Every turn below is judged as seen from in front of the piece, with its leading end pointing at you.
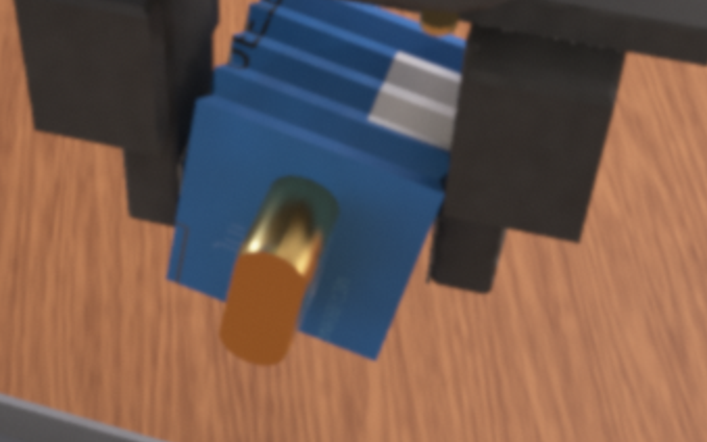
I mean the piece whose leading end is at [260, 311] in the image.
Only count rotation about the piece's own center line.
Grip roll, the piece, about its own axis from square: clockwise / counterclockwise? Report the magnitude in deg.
clockwise, 10 deg
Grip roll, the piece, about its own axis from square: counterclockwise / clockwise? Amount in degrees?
clockwise, 10 deg
